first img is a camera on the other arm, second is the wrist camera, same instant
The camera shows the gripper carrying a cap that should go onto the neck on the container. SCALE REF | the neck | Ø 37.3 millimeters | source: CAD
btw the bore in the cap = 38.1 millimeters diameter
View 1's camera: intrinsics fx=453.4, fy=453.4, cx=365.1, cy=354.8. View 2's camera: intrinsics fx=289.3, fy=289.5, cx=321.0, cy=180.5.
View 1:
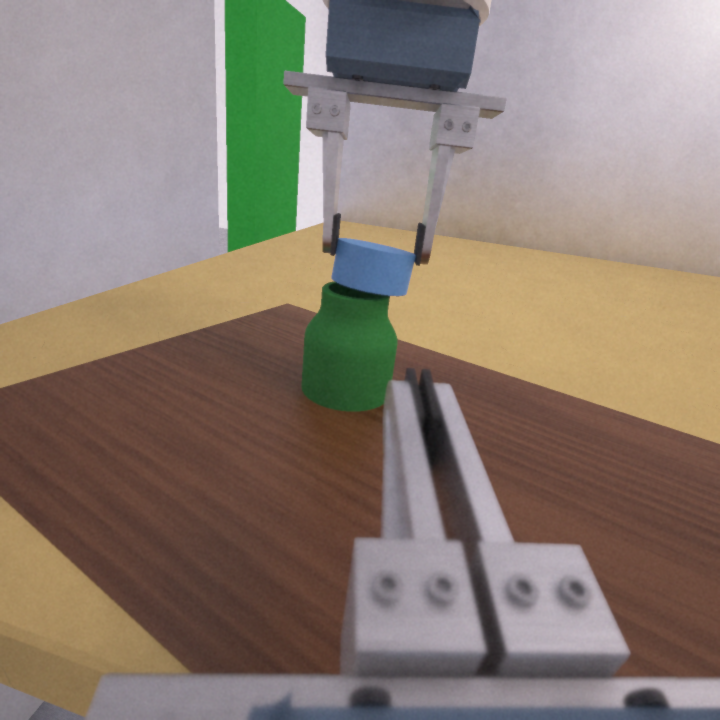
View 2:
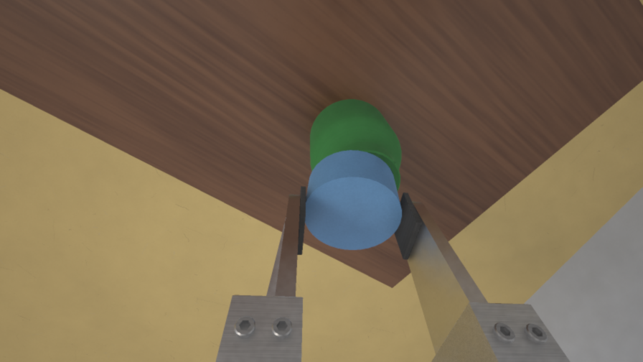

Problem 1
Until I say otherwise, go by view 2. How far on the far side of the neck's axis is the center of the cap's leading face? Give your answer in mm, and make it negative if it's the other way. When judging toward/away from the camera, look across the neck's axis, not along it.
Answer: -2.4

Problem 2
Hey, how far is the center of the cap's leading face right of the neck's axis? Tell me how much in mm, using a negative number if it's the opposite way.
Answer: -6.2

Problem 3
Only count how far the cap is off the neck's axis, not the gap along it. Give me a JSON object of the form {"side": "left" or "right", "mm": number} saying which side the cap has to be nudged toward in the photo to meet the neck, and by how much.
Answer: {"side": "right", "mm": 6.2}

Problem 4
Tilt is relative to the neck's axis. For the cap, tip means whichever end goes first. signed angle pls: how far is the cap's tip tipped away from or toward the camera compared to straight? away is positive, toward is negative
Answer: -3°

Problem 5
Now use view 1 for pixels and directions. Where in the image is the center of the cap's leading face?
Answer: (369, 285)

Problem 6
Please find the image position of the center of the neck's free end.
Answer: (356, 289)

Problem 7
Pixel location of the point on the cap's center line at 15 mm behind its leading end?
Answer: (374, 258)

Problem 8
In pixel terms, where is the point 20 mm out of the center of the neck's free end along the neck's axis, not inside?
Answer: (360, 252)

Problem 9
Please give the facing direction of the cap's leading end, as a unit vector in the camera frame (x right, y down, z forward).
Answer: [-0.21, 0.93, 0.31]

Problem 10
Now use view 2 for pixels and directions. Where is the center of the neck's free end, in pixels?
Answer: (363, 184)

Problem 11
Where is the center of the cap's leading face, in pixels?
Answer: (351, 187)

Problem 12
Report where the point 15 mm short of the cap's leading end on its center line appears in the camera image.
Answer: (351, 207)

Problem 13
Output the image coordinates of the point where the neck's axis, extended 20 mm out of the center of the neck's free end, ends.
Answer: (370, 208)

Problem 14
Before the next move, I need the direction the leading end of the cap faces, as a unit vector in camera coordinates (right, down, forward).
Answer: [0.07, -0.58, 0.81]

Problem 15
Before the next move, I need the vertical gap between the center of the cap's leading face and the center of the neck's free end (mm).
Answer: 2.9

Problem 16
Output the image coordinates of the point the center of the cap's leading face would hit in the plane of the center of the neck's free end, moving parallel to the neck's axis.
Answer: (350, 184)

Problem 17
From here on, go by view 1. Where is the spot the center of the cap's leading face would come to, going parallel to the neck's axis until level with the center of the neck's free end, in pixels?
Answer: (368, 290)
